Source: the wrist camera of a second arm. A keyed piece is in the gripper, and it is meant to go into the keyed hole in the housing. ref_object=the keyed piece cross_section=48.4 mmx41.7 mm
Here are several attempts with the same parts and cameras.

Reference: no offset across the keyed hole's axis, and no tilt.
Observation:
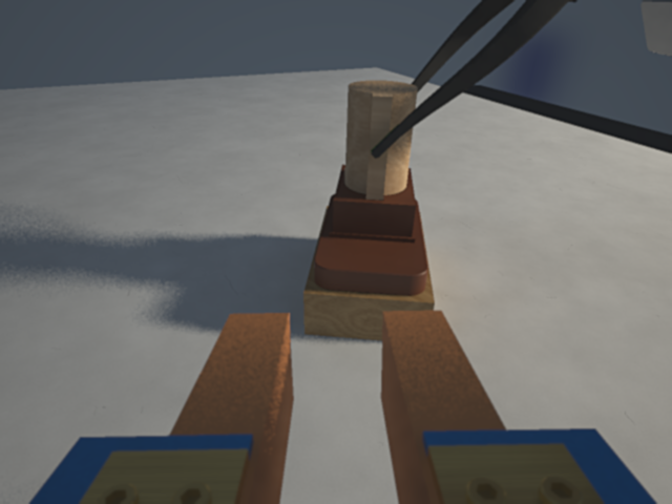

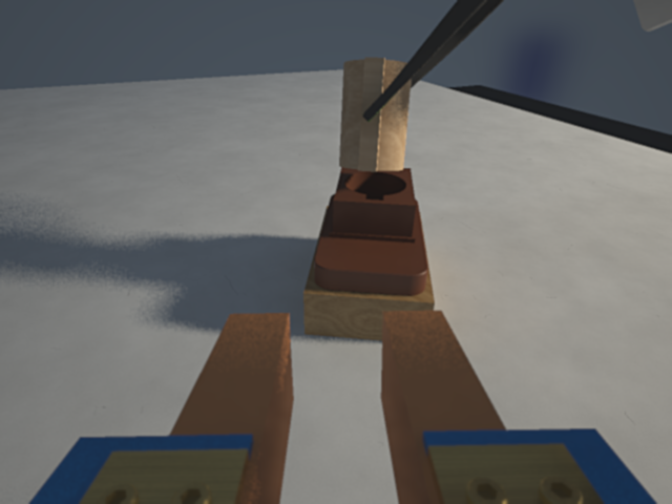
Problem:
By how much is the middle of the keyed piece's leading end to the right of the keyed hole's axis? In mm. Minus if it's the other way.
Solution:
-3.7
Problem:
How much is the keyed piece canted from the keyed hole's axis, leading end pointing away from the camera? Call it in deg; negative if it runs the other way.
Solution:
-15
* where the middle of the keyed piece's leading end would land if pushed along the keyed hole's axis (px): x=369, y=185
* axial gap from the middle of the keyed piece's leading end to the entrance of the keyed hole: 12.8 mm

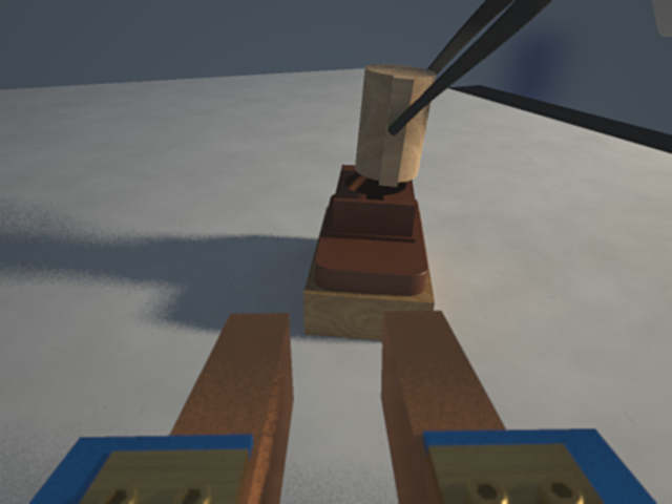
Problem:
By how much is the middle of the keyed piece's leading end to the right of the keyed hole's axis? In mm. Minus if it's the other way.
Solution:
6.4
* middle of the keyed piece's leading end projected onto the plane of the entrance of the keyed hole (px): x=384, y=183
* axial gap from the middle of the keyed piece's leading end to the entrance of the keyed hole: 9.7 mm

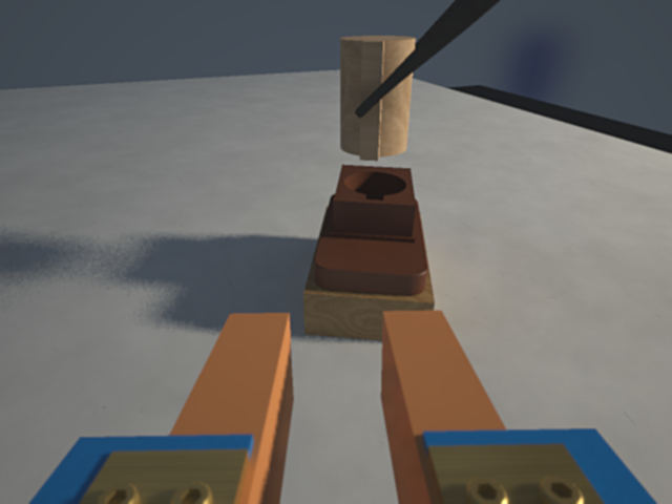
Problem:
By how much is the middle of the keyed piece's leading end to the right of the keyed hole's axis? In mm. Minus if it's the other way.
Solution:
-3.1
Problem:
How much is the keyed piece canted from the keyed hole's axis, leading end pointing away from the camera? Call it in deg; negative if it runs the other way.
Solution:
-2
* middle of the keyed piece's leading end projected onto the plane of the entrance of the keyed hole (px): x=370, y=186
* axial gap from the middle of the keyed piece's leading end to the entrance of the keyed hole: 26.4 mm

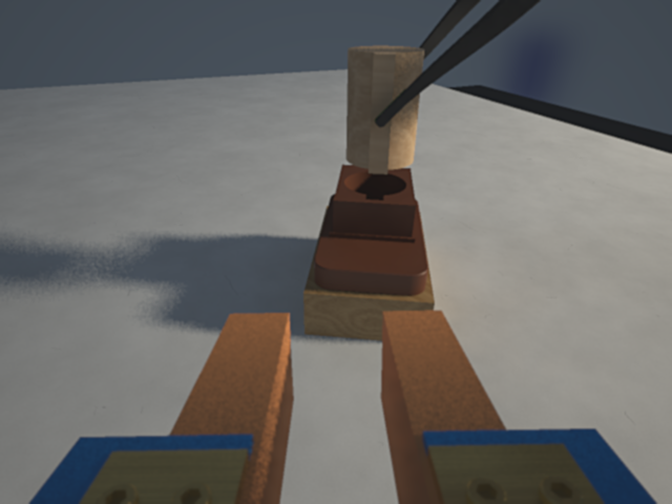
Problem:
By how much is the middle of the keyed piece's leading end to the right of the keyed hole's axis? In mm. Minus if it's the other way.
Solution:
1.4
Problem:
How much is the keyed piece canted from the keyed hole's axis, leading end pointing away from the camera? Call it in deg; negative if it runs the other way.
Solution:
-2
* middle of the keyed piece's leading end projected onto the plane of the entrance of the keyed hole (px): x=376, y=191
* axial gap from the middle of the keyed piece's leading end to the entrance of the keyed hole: 21.9 mm

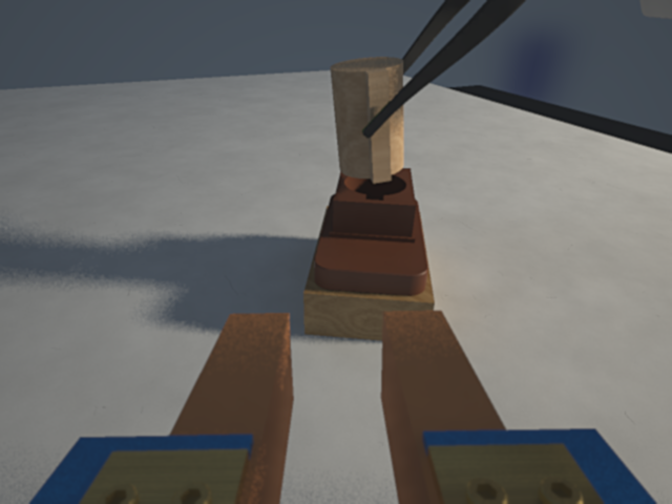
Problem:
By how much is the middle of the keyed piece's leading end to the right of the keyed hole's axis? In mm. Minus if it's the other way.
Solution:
-3.5
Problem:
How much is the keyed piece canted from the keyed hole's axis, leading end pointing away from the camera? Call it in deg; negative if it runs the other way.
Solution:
2
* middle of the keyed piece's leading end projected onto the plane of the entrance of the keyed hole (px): x=370, y=185
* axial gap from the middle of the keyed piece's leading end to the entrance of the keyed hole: 13.7 mm

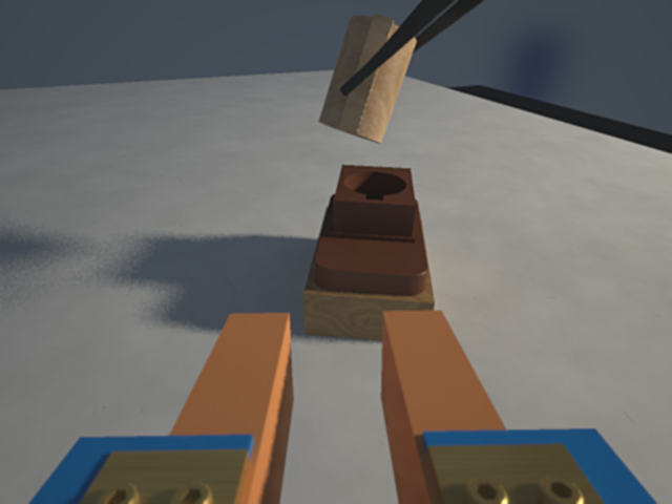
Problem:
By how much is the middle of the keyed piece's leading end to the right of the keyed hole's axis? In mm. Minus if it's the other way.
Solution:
-18.6
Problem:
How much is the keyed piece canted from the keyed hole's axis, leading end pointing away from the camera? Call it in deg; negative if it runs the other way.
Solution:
-19
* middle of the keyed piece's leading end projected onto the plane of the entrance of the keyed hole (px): x=347, y=183
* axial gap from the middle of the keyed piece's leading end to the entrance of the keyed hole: 33.7 mm

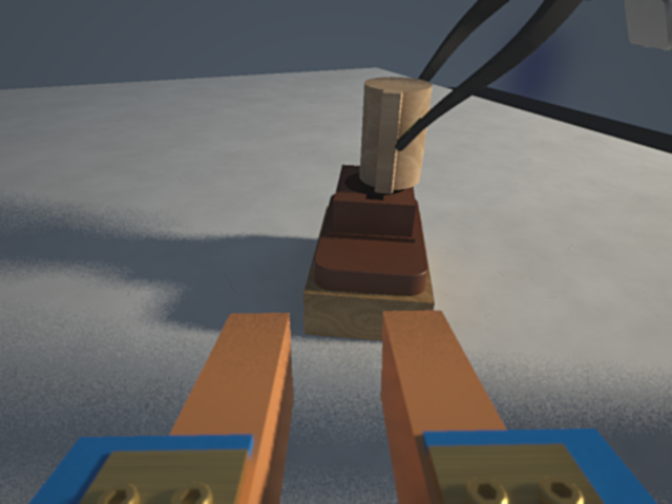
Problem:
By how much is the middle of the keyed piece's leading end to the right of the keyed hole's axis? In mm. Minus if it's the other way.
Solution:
9.2
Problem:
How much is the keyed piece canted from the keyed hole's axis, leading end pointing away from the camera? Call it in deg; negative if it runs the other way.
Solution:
1
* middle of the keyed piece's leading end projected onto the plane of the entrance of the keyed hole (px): x=389, y=177
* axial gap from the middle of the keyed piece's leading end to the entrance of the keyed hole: 0.6 mm
